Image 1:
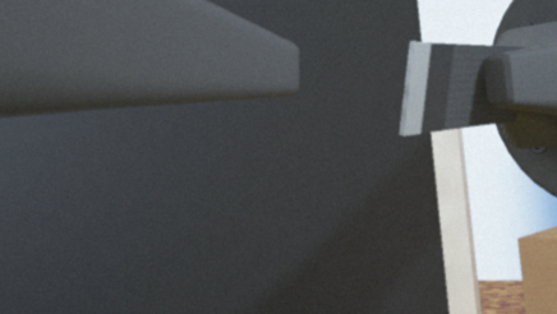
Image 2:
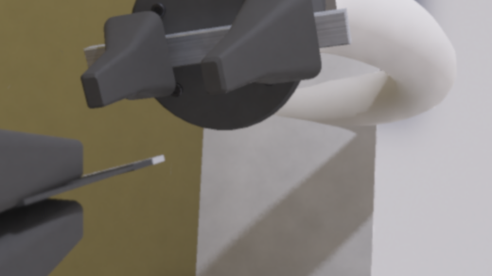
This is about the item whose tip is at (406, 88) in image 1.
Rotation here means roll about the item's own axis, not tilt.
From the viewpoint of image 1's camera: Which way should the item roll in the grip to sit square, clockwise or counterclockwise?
counterclockwise
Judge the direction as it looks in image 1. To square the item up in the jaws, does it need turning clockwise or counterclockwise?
counterclockwise
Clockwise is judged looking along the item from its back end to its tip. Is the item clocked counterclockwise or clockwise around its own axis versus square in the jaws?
counterclockwise
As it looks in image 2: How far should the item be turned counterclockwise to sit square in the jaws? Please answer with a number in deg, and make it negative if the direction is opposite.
-16
